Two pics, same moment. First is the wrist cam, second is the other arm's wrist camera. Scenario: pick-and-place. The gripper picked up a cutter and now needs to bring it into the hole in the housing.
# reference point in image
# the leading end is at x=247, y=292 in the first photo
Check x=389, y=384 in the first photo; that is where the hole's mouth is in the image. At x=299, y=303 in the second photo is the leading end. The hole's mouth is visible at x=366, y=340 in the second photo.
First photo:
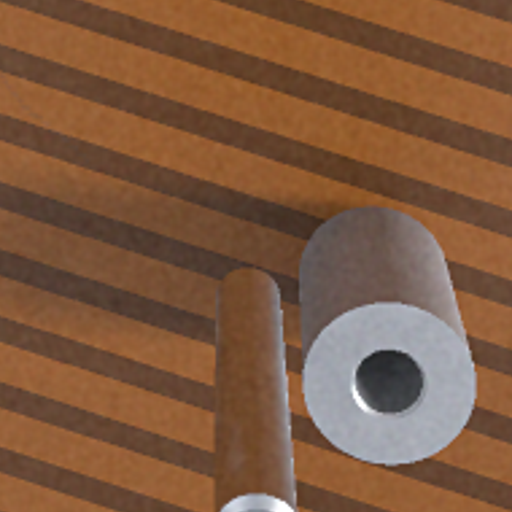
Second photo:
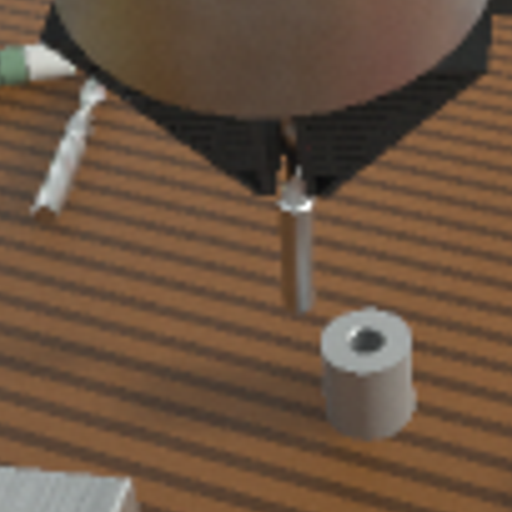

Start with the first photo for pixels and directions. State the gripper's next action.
Swing the cutter's rear end 3° left and 3° to the near side, pivoting on its leading end. Shift the cutter 14.7 mm right and 11.1 mm to the far side. Then push it straight in.

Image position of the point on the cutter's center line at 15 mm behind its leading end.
x=251, y=397

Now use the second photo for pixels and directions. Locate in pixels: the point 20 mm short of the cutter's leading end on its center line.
x=296, y=235

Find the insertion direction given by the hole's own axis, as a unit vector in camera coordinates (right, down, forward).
[-0.02, 0.83, 0.56]

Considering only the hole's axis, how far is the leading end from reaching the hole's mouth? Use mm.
0.4 mm

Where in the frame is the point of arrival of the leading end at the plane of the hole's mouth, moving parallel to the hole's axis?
x=299, y=305

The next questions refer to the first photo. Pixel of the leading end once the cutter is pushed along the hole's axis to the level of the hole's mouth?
x=247, y=290
